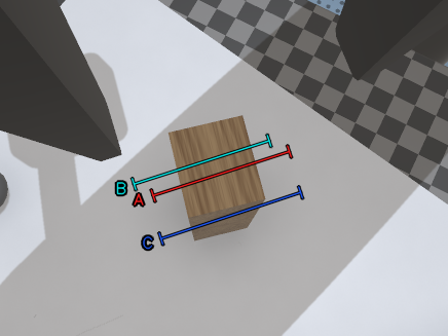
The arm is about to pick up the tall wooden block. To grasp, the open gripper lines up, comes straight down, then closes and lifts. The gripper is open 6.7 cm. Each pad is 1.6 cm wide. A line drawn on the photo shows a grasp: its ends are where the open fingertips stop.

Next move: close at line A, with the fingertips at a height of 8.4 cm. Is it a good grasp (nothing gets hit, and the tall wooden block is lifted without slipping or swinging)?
Yes.
